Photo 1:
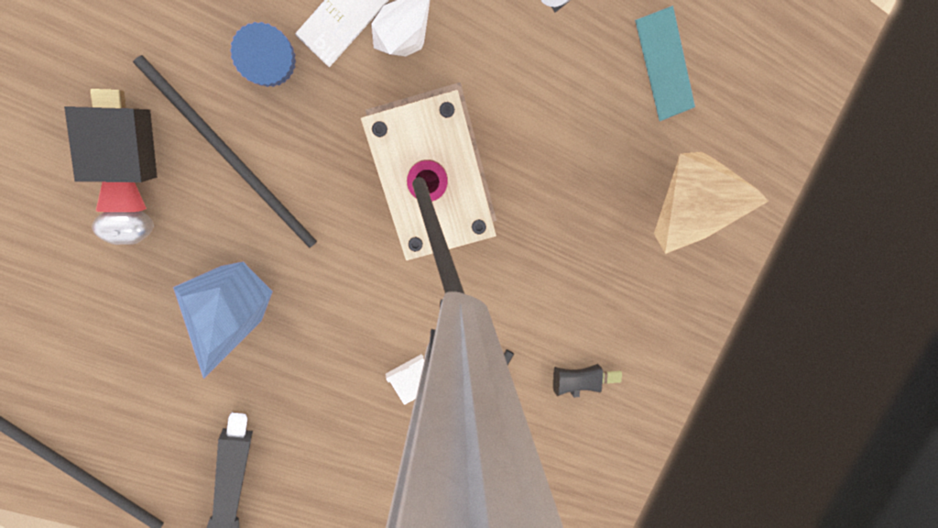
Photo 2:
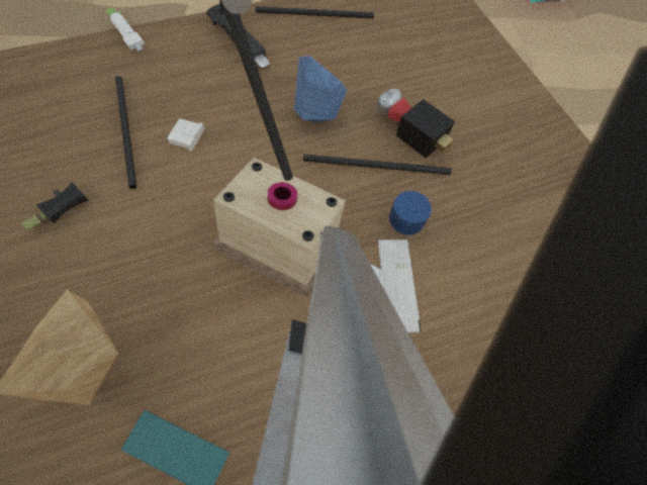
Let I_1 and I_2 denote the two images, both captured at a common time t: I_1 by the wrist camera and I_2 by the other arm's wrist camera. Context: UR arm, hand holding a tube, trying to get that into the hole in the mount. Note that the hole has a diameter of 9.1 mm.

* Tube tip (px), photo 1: (418, 183)
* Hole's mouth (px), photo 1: (427, 181)
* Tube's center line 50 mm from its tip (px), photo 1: (442, 255)
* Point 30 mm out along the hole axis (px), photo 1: (423, 196)
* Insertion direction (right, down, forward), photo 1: [-0.02, -0.30, 0.95]
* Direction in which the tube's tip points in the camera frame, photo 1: [-0.19, -0.52, 0.83]
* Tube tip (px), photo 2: (288, 177)
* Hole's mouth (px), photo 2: (282, 193)
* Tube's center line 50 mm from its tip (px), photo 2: (256, 83)
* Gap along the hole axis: 10.0 mm
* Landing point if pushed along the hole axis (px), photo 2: (287, 191)
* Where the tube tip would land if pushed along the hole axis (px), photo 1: (420, 179)
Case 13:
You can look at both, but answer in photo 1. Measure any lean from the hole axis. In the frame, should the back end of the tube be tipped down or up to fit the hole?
up
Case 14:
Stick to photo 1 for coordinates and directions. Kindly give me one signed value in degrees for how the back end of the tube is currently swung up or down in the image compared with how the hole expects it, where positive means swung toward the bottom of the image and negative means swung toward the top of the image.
+14°
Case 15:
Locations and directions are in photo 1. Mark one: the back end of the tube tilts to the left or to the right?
right
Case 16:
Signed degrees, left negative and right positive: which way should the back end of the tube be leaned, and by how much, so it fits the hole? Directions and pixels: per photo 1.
-10°
